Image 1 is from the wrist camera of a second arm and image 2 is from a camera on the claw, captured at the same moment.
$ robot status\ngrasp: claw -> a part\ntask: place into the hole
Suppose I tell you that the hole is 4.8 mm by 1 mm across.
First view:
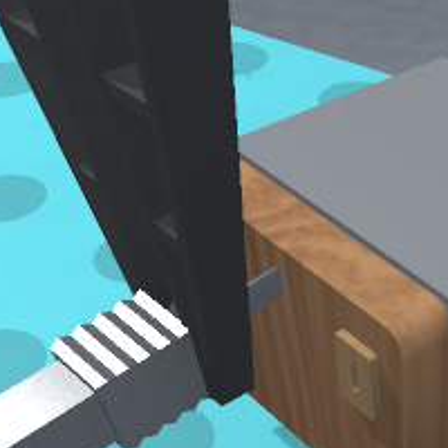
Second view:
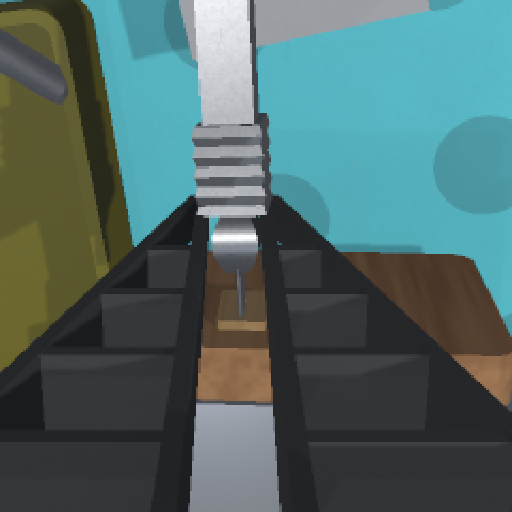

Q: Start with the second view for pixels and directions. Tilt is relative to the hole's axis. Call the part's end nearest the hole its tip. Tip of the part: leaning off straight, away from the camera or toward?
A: Toward
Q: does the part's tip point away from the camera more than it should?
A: no
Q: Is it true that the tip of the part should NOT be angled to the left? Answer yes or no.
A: no
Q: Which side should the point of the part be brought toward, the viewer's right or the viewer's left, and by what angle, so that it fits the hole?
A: The viewer's left, 3°
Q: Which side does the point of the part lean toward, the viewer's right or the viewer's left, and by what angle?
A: The viewer's right, 3°
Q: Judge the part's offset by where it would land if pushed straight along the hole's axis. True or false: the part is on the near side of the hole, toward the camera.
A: True
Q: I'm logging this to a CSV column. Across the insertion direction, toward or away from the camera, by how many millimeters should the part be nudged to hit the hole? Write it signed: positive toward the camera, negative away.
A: -20.8
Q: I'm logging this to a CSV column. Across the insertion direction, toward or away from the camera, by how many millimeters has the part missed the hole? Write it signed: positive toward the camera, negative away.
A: 20.8
